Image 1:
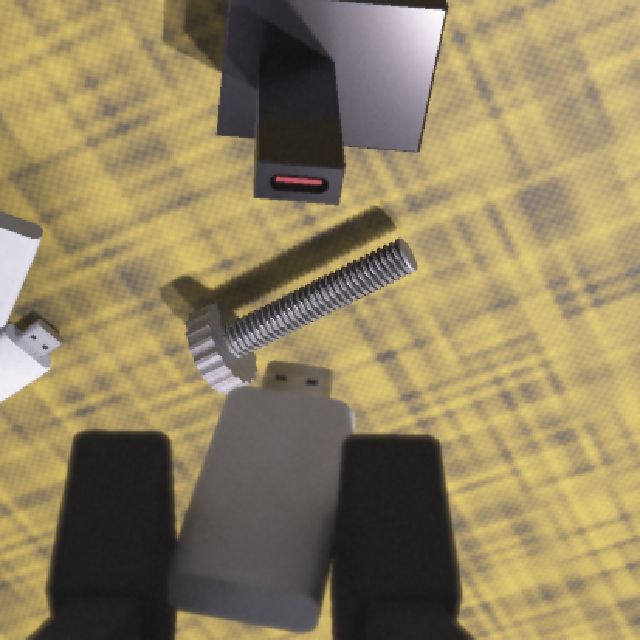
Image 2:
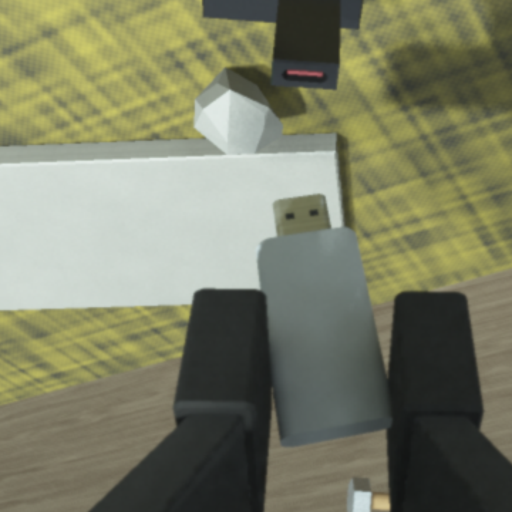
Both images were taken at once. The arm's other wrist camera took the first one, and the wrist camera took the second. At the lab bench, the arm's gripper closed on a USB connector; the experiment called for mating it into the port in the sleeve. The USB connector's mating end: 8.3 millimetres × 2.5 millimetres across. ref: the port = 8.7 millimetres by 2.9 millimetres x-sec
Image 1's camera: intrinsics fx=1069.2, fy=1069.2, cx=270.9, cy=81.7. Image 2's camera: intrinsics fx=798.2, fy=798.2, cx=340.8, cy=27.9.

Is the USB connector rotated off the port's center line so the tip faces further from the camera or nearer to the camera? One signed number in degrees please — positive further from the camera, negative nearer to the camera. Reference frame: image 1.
7
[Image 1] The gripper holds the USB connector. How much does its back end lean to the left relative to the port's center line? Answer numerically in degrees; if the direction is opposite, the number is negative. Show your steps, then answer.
Tip at [300, 371]
30 mm back along its center line: [249, 568]
If it were straight, that would be at [307, 596]
The difference has a component of 56.6 px to the left
At about 10.44 px/mm, that's 56.6 / 10.44 = 5.4 mm
Its back end leans asin(5.4 / 30) = 10° that way, so its tip points to the right
Final answer: 10
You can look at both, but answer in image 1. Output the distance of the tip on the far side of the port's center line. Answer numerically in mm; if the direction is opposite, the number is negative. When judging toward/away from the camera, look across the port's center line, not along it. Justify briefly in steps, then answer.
Image 1: tip at [300, 371], port at [299, 183]
Image 2: tip at [298, 199], port at [304, 76]
Let g be the gap along the axis, d the offset away from image 1's camera, and s the offset to the right in image 1
s ≈ -0.7 mm
In image 1 it looks 22.5 mm out along the axis: 0.57 g + 0.82 d = 22.5
In image 2 it looks 19.1 mm out along the axis: 0.69 g - 0.72 d + 0.08 s = 19.1
Solving: g = 32.7 mm, d = 4.7 mm
Final answer: 4.7
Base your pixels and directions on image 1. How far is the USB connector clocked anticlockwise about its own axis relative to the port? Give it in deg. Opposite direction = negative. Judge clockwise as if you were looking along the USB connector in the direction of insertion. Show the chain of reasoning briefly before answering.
Across its tip, its midline runs from [267, 366] to [334, 375]
Matched to the port, that would run from [267, 364] to [333, 378]
So it's rolled about 5° anticlockwise
Final answer: 5
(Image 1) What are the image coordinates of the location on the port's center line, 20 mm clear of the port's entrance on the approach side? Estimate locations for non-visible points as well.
[302, 272]
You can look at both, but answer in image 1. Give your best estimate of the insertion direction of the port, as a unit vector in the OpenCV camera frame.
[0.00, -0.49, 0.87]
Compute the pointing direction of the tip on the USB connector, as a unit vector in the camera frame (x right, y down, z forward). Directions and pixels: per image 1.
[0.19, -0.38, 0.91]
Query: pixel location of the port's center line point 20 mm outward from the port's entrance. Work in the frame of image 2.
[300, 157]
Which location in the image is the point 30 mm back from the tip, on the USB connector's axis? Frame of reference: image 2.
[332, 399]
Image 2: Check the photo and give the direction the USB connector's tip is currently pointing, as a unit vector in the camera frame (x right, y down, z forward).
[-0.18, -0.71, 0.68]
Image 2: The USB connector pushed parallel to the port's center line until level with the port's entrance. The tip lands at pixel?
[306, 57]
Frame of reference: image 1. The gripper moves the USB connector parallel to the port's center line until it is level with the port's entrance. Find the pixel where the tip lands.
[295, 211]
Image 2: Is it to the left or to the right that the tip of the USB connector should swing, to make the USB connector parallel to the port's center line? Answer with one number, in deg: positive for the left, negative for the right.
-11
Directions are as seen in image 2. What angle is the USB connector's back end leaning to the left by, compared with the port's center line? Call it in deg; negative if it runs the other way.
-11
